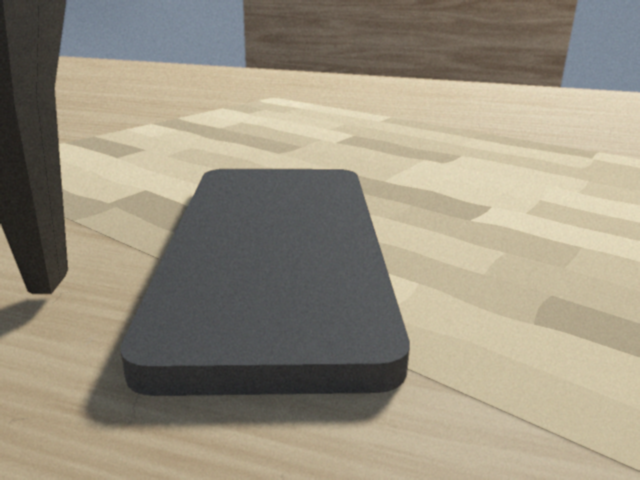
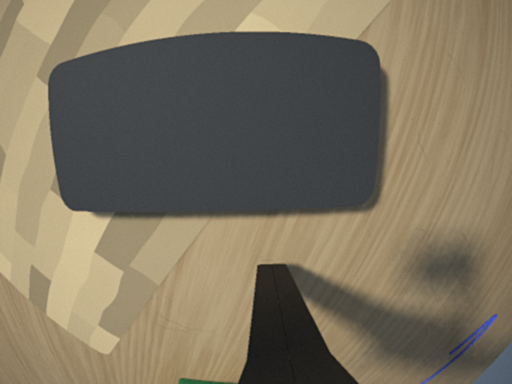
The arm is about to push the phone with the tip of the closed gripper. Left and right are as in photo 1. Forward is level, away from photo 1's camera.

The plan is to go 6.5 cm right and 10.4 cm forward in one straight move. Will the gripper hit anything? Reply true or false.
true
